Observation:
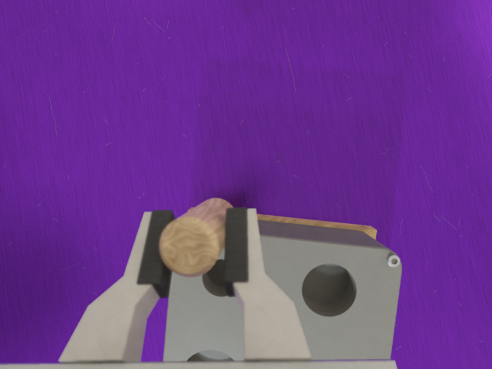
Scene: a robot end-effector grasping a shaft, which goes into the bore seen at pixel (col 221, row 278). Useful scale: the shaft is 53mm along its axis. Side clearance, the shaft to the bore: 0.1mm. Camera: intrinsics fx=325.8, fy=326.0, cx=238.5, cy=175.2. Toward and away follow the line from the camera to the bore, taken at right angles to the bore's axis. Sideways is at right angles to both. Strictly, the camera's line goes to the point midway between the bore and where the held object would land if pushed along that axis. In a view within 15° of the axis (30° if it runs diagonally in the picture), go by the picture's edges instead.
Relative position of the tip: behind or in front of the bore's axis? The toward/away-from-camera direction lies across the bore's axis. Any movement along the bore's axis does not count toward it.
in front
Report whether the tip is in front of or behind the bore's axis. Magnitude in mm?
31.3 mm in front
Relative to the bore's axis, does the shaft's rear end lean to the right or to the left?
left
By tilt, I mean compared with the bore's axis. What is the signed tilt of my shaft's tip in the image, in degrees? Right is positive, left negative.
3°
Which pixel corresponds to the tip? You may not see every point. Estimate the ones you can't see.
[216, 217]
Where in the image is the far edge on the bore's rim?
[214, 295]
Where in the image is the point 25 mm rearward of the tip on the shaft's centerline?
[206, 229]
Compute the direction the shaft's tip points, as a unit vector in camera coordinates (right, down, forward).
[0.10, -0.05, 0.99]
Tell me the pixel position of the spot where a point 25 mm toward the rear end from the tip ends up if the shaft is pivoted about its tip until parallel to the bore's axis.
[209, 229]
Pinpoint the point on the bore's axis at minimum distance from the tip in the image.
[218, 287]
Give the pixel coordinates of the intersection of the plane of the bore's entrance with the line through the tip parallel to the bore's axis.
[219, 213]
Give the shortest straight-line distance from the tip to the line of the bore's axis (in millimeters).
33.8
